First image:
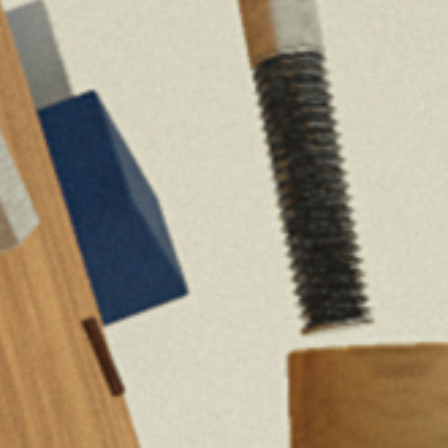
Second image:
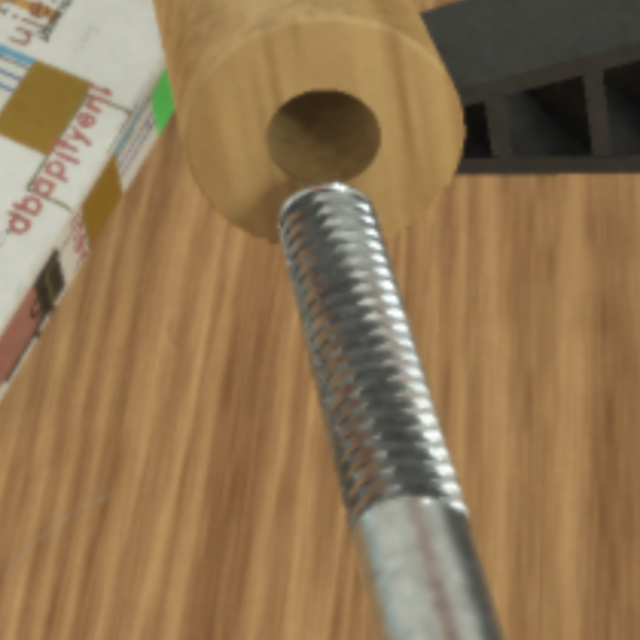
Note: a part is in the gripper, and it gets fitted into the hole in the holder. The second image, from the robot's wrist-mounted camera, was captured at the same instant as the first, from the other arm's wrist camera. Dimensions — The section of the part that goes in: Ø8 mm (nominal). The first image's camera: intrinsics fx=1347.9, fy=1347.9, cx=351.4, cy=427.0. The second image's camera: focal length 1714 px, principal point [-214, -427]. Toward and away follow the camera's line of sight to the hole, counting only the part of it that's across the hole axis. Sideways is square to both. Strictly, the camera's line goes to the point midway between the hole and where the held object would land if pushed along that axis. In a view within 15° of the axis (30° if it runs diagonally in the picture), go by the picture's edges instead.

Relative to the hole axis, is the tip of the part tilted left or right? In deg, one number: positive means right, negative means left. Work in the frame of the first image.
8.7
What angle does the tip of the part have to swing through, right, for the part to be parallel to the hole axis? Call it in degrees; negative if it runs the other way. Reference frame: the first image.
-8.7
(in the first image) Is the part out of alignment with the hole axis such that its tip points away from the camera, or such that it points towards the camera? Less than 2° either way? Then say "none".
none
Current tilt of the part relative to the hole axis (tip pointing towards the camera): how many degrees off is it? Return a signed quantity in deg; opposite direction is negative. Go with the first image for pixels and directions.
1.0
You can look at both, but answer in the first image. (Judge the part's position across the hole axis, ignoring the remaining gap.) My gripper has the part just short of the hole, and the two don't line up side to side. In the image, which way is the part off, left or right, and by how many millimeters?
Left, 6 mm
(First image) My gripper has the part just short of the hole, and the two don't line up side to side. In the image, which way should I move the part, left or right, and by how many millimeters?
Right, 6 mm
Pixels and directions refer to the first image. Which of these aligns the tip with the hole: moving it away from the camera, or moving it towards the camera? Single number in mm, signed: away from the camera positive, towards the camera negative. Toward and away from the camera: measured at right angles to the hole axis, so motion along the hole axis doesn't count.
-1
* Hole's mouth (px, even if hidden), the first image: [396, 347]
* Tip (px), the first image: [338, 329]
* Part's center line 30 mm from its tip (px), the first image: [283, 36]
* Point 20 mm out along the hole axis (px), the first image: [390, 146]
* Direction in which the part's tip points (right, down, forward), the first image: [0.18, 0.98, 0.00]
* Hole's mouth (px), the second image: [323, 138]
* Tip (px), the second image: [326, 216]
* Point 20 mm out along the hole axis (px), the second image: [383, 311]
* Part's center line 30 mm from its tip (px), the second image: [422, 573]
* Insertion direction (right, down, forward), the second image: [0.09, -0.29, 0.95]
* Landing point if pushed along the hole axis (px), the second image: [321, 200]
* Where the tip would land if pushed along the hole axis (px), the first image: [338, 349]
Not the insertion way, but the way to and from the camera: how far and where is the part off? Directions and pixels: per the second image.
6 mm too far from the camera
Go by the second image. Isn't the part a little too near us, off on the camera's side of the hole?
No
